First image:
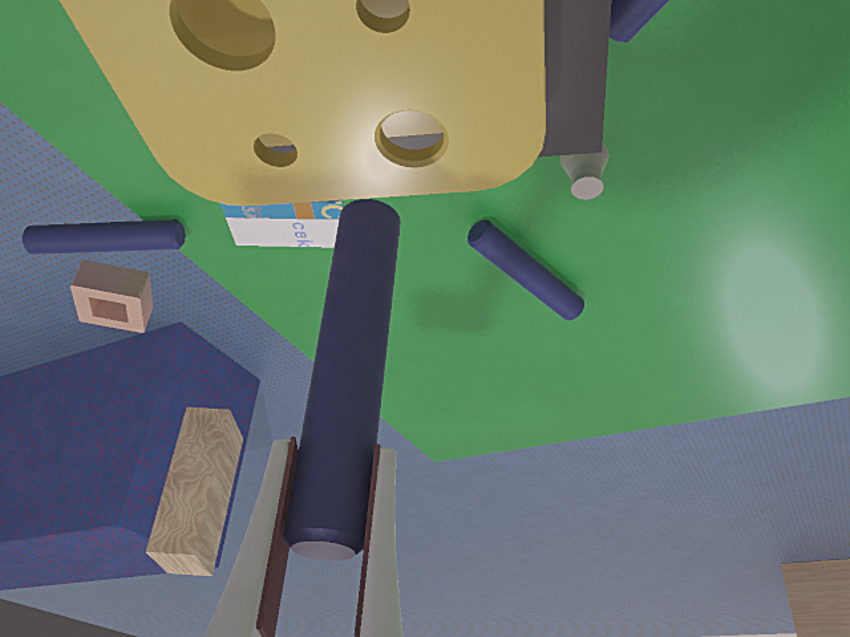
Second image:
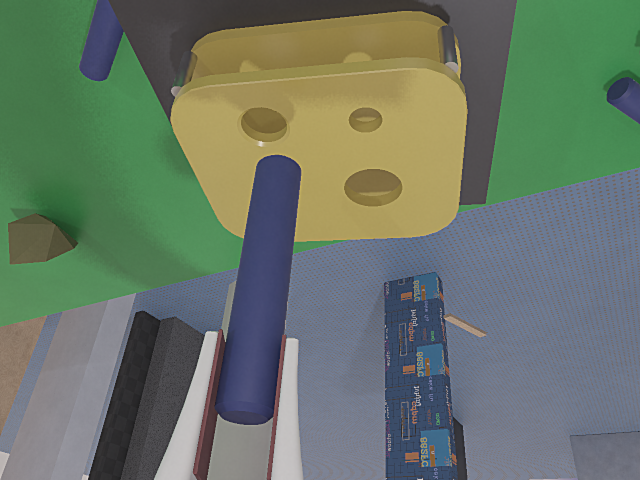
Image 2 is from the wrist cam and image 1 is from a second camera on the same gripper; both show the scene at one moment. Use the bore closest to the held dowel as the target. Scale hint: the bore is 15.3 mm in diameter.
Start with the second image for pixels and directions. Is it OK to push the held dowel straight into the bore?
No. Move the held dowel 6.7 mm left and 5.4 mm farther from the camera. Then push it straight in.

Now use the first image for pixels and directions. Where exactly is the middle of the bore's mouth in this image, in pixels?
[411, 139]

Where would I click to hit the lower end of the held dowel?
[370, 215]

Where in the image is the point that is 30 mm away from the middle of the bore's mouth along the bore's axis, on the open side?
[401, 236]

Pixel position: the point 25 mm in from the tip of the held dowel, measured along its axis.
[358, 306]

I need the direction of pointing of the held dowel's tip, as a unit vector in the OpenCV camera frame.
[0.06, -0.82, 0.57]

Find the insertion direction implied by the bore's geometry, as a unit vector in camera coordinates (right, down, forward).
[0.06, -0.82, 0.57]

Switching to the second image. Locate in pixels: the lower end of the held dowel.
[279, 166]

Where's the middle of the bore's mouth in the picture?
[263, 127]

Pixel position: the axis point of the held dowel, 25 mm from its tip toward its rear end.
[269, 235]

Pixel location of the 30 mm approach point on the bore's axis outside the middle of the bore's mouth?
[251, 198]

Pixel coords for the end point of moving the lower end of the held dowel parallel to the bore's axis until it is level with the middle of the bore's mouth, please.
[286, 119]

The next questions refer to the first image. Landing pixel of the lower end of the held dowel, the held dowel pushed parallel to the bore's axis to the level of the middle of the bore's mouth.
[379, 152]

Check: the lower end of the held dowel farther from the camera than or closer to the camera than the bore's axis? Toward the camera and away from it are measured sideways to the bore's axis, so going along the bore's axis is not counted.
farther
